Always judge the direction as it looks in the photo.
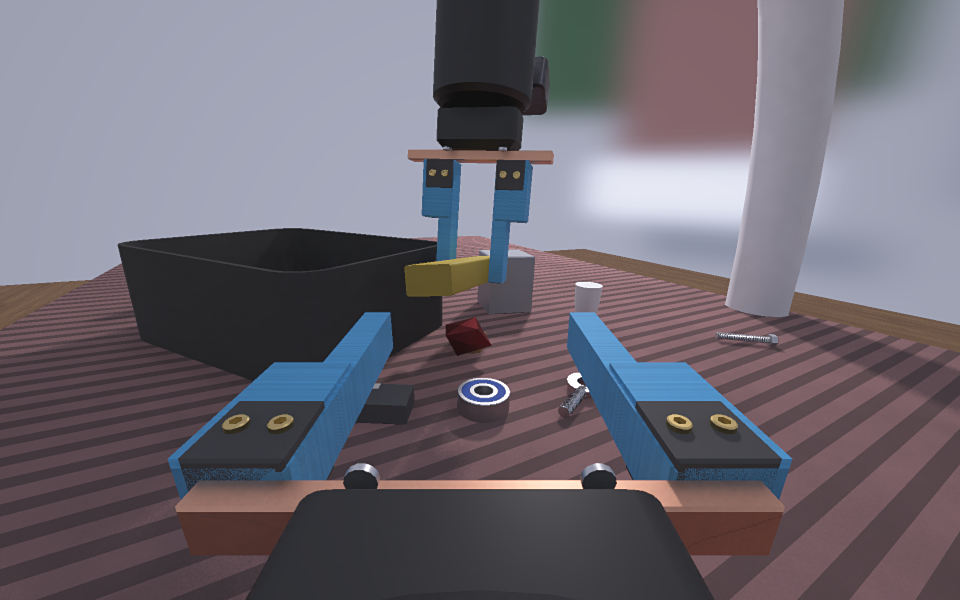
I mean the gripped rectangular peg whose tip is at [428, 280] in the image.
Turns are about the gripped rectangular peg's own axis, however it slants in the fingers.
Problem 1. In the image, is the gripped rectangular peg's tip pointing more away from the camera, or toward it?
toward
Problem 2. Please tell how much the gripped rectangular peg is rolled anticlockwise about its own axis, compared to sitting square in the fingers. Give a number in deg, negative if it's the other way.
7
